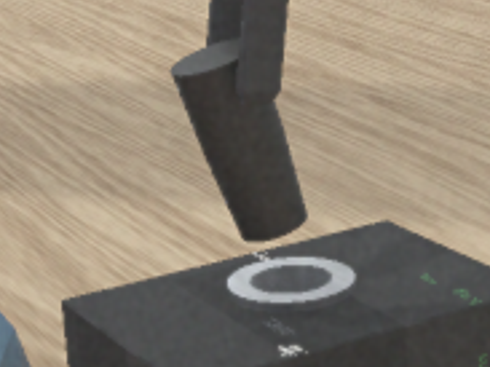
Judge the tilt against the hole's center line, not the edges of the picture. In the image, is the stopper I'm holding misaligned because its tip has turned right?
Yes

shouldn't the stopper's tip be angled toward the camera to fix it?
yes

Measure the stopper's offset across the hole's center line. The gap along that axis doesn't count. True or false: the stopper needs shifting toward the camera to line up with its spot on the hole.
False

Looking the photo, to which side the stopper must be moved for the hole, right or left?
Right

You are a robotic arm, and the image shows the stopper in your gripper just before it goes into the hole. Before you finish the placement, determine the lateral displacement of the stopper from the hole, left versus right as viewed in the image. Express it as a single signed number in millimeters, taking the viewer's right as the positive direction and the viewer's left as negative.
-2 mm

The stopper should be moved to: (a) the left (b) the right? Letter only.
b
